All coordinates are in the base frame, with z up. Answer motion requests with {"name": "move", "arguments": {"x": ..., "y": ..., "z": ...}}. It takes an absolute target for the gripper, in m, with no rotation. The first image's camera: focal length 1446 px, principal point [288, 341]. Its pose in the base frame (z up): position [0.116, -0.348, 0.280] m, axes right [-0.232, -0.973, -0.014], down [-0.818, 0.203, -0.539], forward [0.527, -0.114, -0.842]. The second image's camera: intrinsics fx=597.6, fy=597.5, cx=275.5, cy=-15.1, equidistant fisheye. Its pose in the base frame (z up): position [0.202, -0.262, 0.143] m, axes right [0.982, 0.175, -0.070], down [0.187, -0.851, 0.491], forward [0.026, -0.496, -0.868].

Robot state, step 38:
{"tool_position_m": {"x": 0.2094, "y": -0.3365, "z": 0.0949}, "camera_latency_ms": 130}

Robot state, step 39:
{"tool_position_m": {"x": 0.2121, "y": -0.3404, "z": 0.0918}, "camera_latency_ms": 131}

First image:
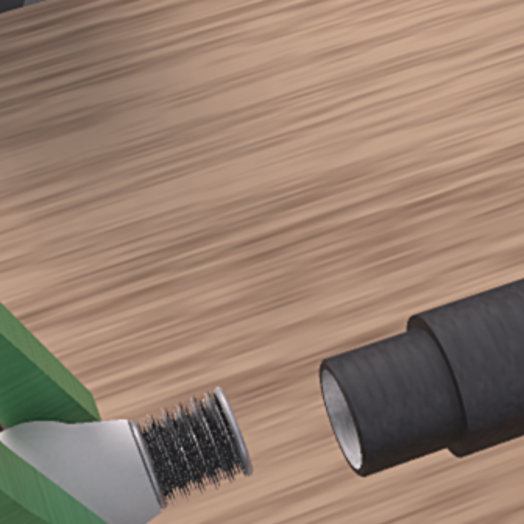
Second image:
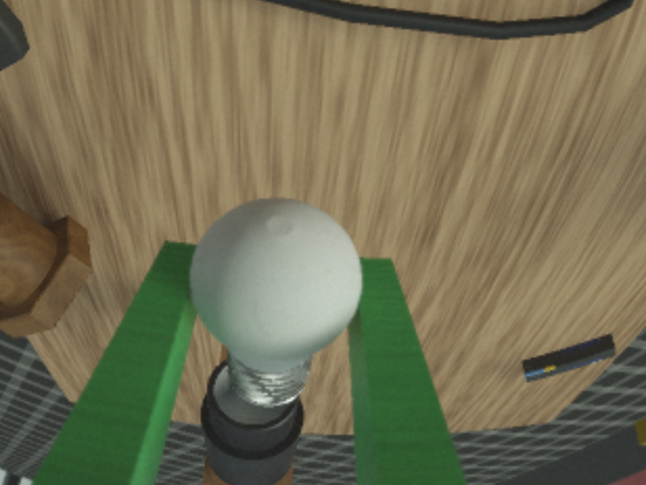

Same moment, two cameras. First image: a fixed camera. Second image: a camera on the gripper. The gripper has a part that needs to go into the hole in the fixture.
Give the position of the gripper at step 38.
{"x": 0.2094, "y": -0.3365, "z": 0.0949}

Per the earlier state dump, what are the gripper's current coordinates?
{"x": 0.2121, "y": -0.3404, "z": 0.0918}

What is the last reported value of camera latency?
131 ms

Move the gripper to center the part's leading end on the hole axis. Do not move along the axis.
{"name": "move", "arguments": {"x": 0.2096, "y": -0.3407, "z": 0.0895}}
